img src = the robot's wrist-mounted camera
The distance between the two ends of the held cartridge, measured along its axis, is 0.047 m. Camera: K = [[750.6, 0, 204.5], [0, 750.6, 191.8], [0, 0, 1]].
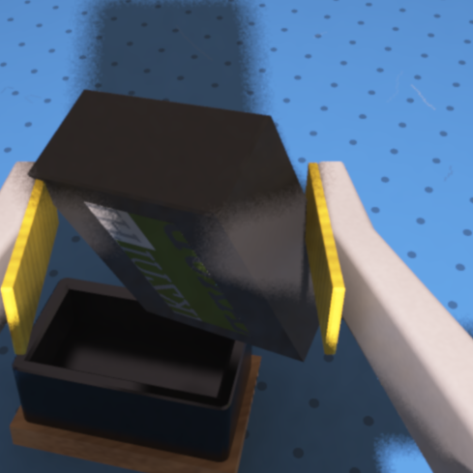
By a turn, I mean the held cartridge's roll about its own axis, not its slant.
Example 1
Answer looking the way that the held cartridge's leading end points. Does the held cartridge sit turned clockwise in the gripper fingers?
Yes
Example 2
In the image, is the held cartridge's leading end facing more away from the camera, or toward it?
Away
